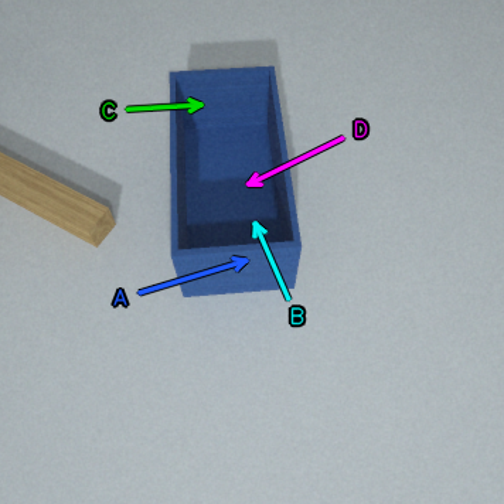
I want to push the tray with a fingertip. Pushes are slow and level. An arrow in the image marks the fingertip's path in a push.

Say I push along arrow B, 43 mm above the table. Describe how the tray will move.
It slides along with almost no turn.

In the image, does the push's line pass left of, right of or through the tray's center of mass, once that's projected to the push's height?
Through it

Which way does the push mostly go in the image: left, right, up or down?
up
